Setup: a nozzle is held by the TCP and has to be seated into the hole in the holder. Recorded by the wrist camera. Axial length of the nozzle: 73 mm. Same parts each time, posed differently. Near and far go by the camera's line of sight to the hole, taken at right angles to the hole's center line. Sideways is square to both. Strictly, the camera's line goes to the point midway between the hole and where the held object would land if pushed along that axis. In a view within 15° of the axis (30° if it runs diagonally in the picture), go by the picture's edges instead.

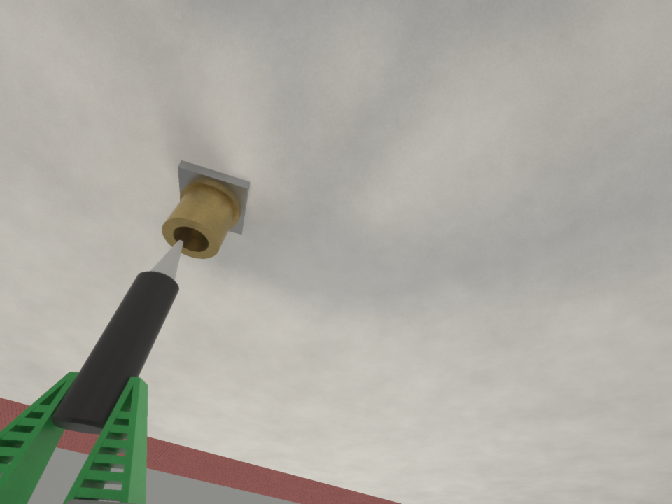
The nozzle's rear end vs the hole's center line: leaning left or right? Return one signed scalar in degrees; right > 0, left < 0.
3.2

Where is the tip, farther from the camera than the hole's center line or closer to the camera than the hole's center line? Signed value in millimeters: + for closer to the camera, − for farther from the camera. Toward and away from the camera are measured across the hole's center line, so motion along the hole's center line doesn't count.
1.7

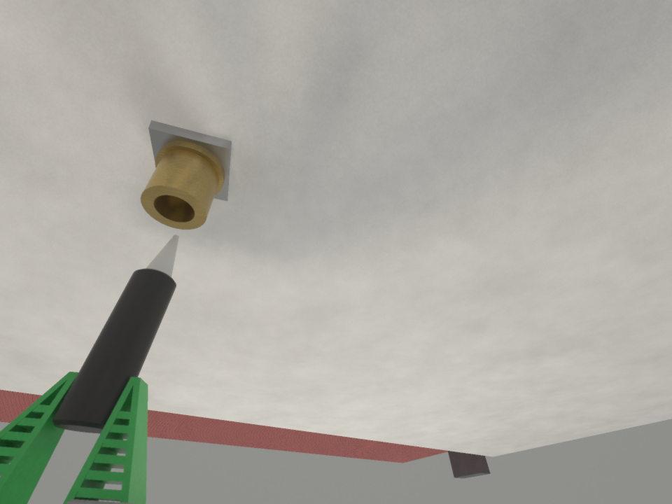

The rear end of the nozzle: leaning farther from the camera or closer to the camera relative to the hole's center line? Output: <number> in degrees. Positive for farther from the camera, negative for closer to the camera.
-0.4

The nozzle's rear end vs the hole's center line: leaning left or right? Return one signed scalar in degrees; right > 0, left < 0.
-2.7

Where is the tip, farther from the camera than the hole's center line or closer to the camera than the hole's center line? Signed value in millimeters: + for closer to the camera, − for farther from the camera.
-7.5

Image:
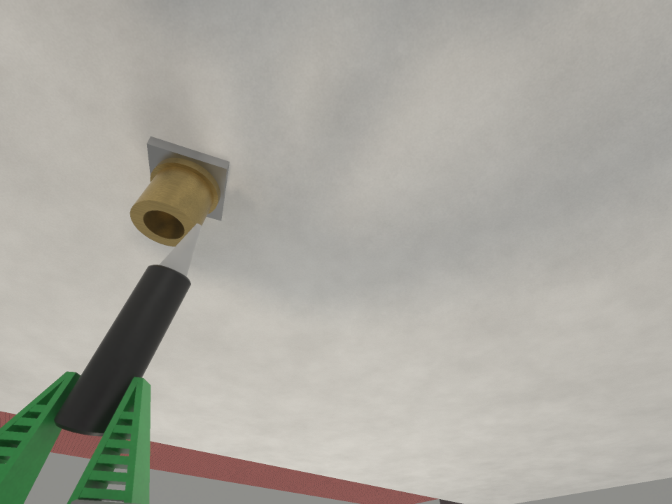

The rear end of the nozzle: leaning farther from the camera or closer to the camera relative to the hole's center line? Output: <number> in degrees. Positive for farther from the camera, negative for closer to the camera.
18.2

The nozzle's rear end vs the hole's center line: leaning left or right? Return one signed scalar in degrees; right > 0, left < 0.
-1.6

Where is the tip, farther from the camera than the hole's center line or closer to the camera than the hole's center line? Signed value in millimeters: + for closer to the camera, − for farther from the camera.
12.2

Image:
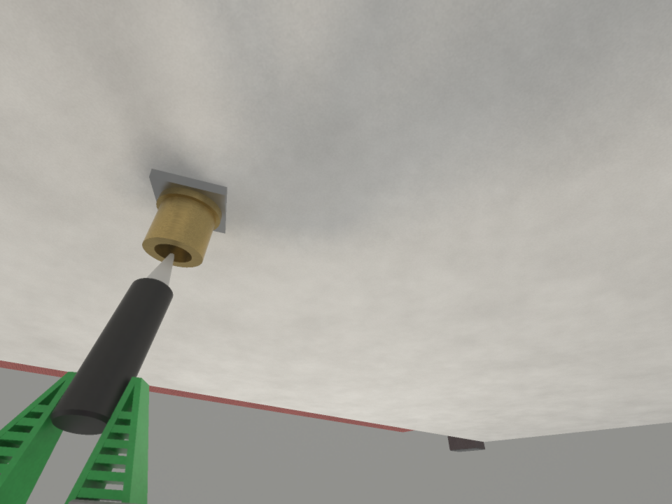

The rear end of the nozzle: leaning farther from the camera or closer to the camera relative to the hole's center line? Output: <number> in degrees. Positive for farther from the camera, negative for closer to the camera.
-19.1

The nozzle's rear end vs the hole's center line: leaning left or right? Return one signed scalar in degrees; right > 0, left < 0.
-4.0

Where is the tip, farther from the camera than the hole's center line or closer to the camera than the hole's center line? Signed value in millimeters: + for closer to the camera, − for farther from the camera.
-0.8

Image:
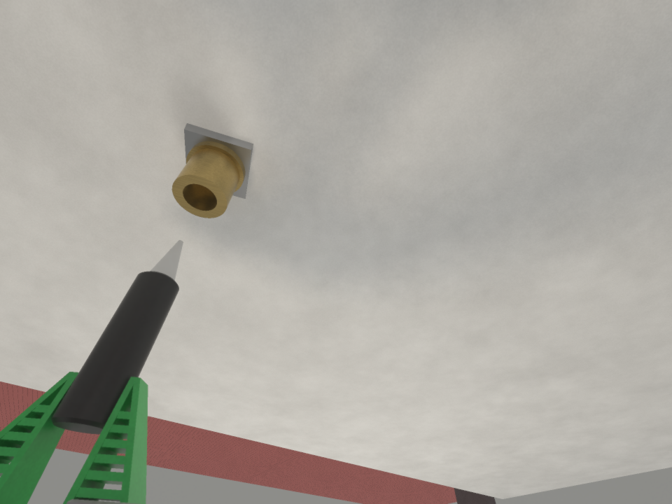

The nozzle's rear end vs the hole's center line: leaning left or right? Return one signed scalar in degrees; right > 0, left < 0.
0.7

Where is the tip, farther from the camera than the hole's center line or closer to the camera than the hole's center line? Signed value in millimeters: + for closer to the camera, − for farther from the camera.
-4.5

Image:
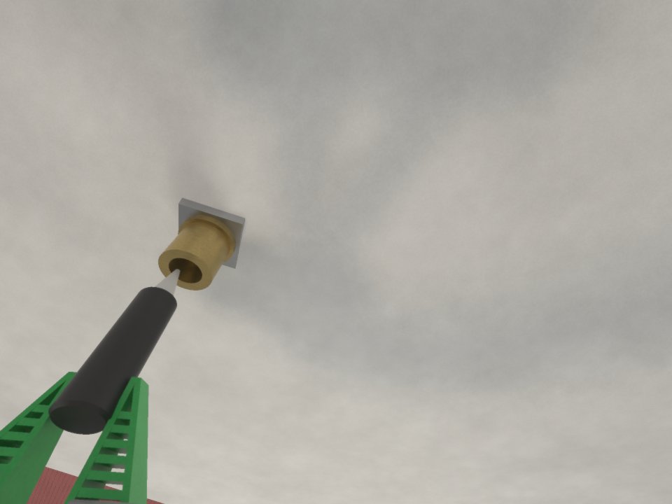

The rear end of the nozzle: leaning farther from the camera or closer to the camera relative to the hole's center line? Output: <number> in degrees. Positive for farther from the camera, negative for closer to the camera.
-11.7

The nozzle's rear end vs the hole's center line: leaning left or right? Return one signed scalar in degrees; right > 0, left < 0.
2.4

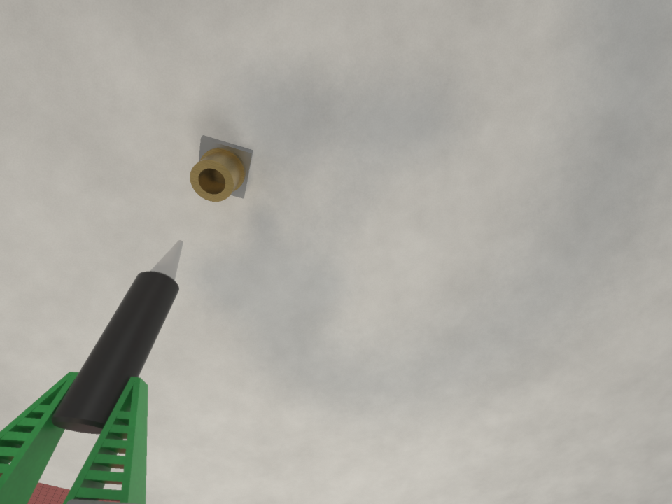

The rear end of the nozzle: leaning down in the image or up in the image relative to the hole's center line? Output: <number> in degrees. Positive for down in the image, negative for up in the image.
18.0

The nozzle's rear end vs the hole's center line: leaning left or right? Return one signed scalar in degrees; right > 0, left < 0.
-5.6

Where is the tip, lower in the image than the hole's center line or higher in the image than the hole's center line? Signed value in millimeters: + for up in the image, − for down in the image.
-7.4

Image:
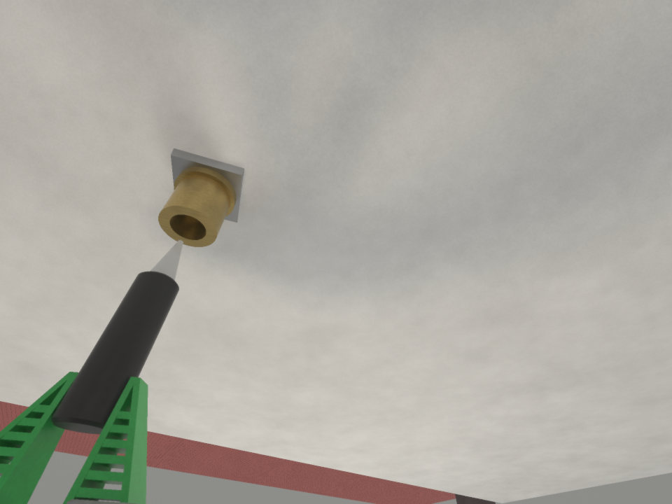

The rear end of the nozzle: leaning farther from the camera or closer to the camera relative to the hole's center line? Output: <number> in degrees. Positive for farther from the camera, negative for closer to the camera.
0.0

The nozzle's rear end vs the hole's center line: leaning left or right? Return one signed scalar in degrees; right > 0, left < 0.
0.0

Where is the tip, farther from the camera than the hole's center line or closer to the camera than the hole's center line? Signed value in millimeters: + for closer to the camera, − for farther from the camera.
0.0
